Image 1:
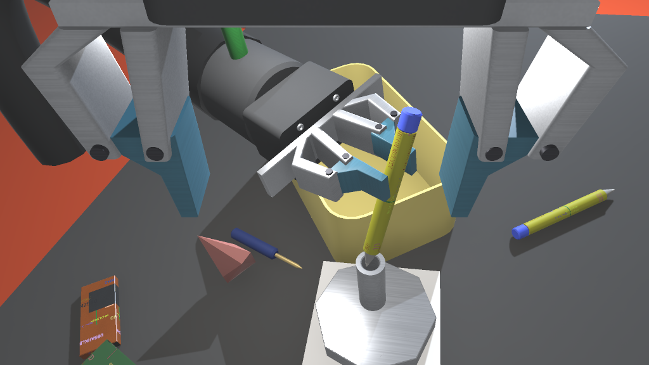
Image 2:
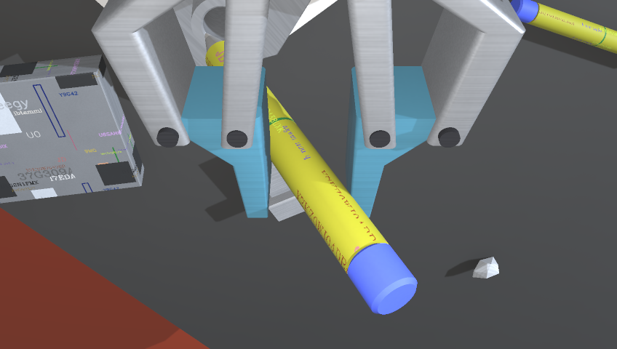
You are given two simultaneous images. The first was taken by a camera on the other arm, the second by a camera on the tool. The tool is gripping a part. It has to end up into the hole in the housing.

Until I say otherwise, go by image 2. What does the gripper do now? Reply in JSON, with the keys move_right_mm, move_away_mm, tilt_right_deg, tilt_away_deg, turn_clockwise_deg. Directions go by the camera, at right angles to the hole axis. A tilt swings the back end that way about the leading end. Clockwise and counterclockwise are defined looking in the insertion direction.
{"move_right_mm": 5.4, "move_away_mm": -2.2, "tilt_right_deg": -21, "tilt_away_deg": 2, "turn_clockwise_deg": 0}
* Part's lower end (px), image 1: [366, 265]
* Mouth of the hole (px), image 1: [370, 262]
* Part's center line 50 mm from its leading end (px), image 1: [382, 210]
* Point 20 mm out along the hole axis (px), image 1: [369, 246]
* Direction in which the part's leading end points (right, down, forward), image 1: [-0.16, 0.83, 0.54]
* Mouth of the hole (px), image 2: [221, 25]
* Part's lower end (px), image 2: [206, 34]
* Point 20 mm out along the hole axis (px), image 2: [221, 54]
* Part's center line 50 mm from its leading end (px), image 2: [262, 113]
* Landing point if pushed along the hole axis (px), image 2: [206, 29]
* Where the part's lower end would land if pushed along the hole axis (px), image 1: [366, 268]
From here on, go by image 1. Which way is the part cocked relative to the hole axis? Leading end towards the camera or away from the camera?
Towards
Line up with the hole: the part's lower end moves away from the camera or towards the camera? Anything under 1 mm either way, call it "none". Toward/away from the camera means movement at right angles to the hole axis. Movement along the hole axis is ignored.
Away
